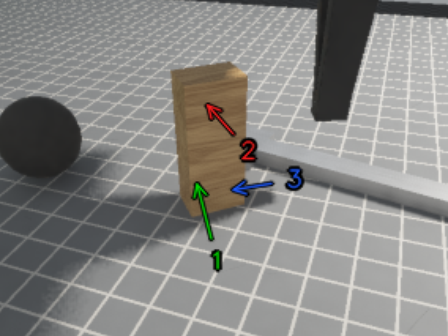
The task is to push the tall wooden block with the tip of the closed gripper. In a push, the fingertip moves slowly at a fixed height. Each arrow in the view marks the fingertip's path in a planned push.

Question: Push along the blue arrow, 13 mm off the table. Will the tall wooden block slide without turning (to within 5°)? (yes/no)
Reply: no
